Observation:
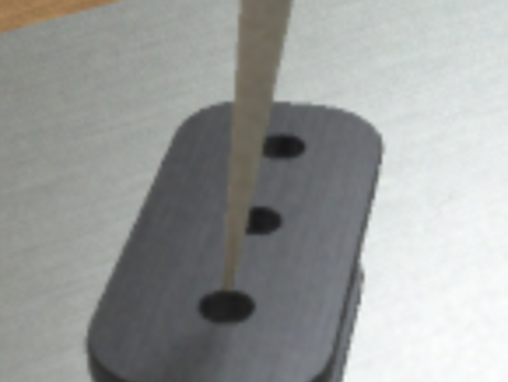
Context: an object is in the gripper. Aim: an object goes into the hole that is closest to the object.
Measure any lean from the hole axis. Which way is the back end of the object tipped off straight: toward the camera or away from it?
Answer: The back end is tipped away from the camera.
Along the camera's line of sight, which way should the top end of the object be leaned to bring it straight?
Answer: Toward the camera
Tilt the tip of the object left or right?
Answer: Right
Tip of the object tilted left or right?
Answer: Left
